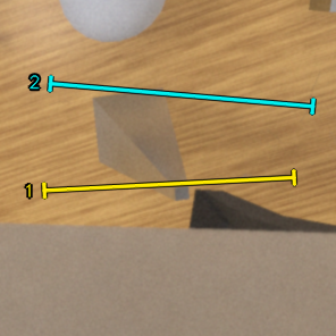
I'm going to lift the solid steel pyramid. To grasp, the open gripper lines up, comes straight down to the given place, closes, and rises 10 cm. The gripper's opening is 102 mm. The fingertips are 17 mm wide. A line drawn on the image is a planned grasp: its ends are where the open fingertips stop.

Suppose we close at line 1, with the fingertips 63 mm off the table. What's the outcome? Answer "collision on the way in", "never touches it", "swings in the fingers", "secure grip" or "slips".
secure grip
